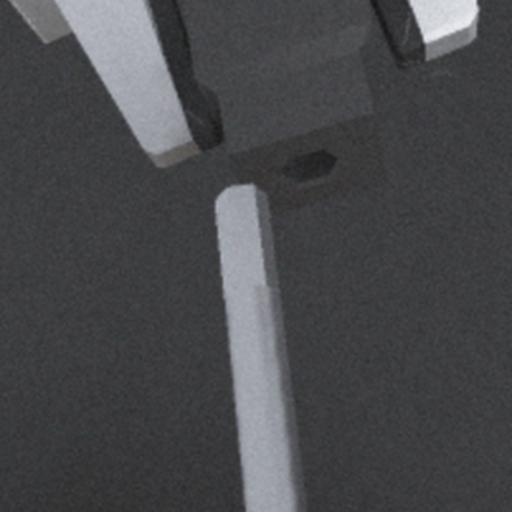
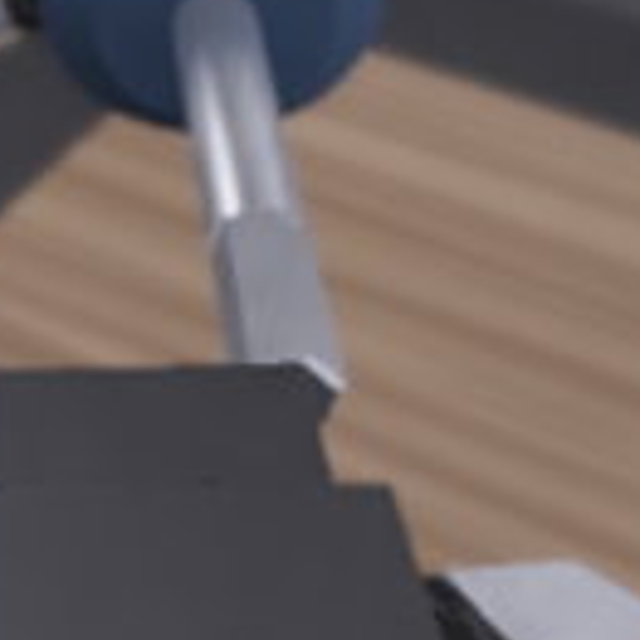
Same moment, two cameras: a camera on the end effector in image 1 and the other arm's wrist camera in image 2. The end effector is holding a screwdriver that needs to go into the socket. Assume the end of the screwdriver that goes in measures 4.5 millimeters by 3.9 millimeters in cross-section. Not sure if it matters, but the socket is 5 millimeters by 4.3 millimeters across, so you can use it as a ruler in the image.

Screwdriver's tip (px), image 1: [240, 195]
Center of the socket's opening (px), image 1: [310, 170]
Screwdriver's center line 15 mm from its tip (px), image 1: [258, 352]
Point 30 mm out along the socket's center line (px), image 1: [381, 507]
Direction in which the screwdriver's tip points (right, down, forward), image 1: [0.00, -0.90, 0.43]
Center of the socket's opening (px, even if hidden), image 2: [143, 474]
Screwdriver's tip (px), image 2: [290, 398]
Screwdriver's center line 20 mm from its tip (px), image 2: [234, 124]
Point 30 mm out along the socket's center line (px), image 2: [85, 85]
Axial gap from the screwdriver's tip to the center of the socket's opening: 2.0 mm
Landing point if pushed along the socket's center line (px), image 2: [299, 433]
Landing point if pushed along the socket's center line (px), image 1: [237, 176]

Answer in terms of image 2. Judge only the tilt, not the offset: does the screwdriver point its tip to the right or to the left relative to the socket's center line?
Left

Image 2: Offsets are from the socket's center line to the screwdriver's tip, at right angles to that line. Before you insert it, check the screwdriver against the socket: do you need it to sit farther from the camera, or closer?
Farther

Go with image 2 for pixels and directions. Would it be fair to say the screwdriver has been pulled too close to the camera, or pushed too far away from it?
pulled

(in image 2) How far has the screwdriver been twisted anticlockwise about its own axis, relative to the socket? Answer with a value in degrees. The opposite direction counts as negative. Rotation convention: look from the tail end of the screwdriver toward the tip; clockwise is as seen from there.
-12.0
